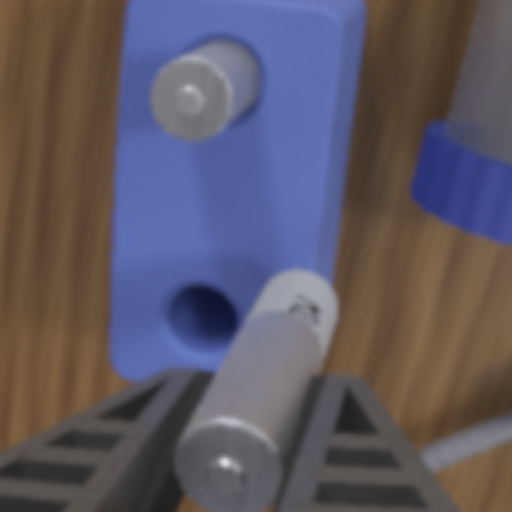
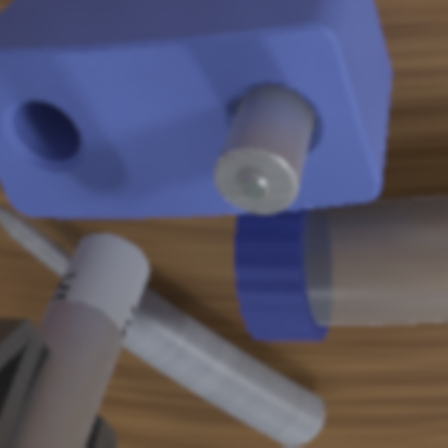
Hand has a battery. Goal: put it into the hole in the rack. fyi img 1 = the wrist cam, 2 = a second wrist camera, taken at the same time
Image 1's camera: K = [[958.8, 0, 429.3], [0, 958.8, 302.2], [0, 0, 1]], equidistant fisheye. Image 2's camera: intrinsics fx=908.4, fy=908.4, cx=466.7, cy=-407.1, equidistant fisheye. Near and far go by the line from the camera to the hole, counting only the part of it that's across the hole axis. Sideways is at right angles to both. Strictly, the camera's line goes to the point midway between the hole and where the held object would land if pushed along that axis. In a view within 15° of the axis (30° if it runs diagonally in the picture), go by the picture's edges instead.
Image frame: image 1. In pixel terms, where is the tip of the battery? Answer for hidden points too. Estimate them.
(299, 306)
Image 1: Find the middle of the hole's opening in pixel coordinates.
(200, 322)
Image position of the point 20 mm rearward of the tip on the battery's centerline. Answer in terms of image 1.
(272, 366)
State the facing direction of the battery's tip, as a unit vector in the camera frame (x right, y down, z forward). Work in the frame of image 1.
[0.03, -0.34, 0.94]
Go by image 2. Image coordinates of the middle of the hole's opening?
(43, 135)
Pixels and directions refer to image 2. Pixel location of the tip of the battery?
(113, 259)
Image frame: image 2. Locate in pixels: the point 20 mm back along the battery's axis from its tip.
(73, 351)
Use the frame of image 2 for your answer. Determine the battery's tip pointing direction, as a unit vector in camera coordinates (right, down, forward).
[-0.06, 0.02, 1.00]
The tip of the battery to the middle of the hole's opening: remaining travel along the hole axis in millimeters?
10.4 mm
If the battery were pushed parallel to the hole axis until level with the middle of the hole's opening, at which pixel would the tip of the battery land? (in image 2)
(133, 218)
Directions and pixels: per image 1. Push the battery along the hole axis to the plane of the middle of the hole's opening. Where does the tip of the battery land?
(310, 279)
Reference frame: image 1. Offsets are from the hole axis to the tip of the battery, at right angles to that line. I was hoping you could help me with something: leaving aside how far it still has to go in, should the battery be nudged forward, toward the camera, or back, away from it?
back
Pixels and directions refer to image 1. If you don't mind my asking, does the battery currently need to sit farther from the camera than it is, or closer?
farther
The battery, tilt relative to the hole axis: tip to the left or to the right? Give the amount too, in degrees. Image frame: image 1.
1° right
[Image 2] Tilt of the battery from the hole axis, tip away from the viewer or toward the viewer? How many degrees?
2° away
